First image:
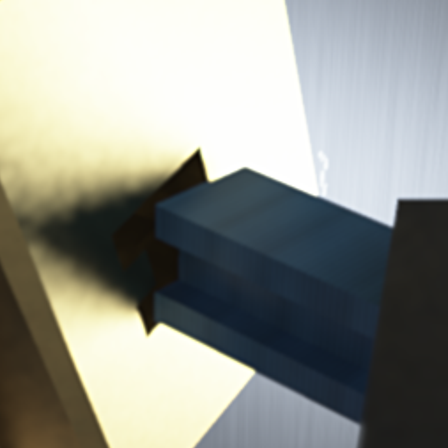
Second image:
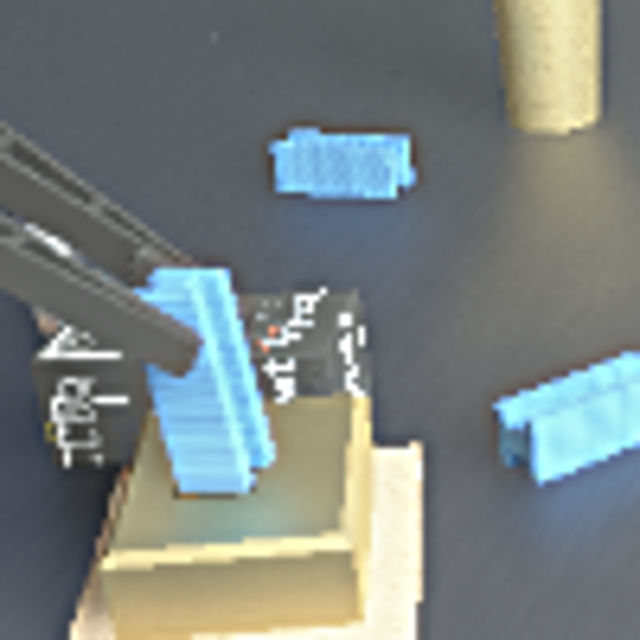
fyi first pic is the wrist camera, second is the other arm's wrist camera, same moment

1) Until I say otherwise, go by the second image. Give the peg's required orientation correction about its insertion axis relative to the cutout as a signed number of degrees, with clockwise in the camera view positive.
-19°
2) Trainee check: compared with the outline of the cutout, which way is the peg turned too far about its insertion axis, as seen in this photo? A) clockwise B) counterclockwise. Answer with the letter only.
A
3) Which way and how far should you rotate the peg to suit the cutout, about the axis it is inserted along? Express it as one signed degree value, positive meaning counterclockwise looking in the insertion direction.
+19°
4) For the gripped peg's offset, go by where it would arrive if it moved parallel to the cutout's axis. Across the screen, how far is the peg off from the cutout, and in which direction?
1.7 mm to the right
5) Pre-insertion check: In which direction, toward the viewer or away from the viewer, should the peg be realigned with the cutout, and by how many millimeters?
Away from the viewer, 1.4 mm
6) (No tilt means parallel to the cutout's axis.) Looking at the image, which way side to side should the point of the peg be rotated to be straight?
Left
